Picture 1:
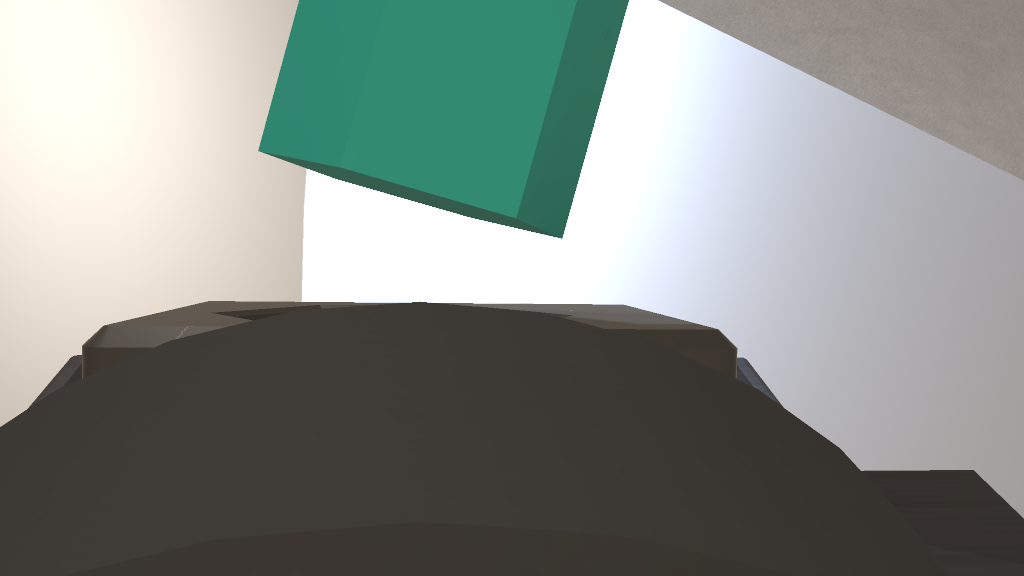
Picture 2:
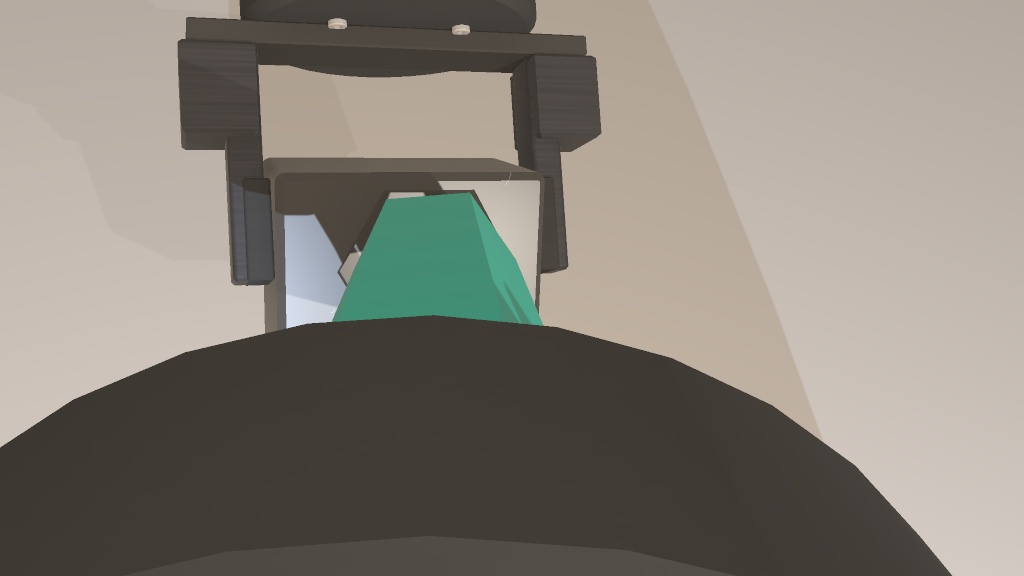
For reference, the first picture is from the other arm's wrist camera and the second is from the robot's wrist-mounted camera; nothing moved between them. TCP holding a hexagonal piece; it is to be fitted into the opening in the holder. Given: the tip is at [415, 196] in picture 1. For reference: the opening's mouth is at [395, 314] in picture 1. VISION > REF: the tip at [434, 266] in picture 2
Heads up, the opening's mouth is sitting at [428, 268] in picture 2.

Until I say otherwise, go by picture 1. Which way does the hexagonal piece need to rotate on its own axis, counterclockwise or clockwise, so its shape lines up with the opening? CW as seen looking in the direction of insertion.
clockwise
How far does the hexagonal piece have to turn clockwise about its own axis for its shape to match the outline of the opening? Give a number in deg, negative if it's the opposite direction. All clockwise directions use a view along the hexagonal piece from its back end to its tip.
6
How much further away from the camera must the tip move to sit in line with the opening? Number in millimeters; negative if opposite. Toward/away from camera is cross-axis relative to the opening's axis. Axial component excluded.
4
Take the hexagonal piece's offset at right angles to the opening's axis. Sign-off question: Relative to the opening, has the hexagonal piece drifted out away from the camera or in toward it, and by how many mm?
In toward the camera, 4 mm
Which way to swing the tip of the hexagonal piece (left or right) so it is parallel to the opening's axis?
right
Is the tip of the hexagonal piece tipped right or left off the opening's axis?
left
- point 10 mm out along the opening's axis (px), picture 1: [396, 239]
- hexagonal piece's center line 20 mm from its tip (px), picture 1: [456, 46]
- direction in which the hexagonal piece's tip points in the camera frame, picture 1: [-0.27, 0.96, 0.02]
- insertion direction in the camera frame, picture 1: [-0.01, 1.00, 0.04]
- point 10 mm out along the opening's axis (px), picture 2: [438, 276]
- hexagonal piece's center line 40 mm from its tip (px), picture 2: [433, 303]
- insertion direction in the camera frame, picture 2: [-0.32, -0.23, 0.92]
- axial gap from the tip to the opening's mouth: 16 mm
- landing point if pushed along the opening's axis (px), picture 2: [419, 254]
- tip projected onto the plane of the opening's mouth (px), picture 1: [414, 316]
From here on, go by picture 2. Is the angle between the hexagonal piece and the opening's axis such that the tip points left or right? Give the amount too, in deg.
right, 15°
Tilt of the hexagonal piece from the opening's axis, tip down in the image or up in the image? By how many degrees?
down, 1°
